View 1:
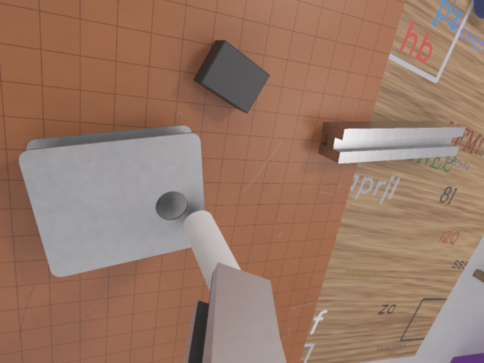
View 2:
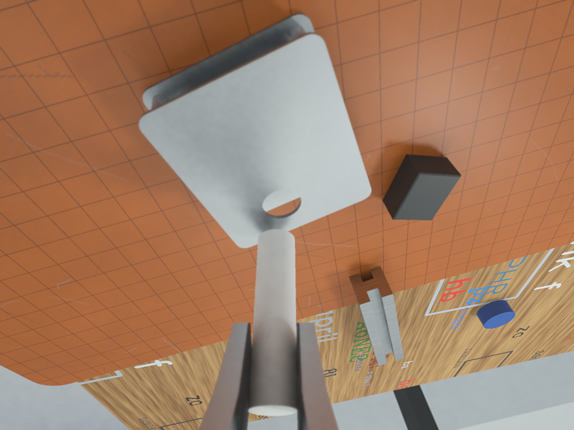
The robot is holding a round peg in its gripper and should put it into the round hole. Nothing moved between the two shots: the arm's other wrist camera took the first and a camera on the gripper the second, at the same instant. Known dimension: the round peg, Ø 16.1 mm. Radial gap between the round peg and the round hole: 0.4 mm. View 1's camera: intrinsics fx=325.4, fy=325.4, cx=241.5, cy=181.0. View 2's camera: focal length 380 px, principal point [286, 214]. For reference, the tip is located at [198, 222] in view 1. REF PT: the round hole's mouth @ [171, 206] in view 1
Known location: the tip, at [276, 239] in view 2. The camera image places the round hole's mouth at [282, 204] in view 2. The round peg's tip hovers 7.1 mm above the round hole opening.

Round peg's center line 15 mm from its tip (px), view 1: [207, 242]
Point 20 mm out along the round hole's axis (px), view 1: [180, 224]
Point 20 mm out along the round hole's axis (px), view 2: [291, 239]
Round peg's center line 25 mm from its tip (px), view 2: [275, 291]
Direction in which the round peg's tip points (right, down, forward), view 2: [0.00, -0.79, 0.62]
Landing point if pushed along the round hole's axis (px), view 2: [273, 228]
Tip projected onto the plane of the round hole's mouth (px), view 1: [194, 216]
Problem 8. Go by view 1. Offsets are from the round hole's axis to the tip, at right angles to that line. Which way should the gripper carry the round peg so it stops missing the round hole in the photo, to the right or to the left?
It should carry it to the left.
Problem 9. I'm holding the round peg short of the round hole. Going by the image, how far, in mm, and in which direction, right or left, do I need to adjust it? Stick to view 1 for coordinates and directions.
8.0 mm, left
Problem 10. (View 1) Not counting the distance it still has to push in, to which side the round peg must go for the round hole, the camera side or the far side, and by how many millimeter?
To the camera side, 12.3 mm.
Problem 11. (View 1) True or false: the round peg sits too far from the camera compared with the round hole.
True
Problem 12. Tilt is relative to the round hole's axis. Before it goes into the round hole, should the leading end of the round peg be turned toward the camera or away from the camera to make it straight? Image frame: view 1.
away
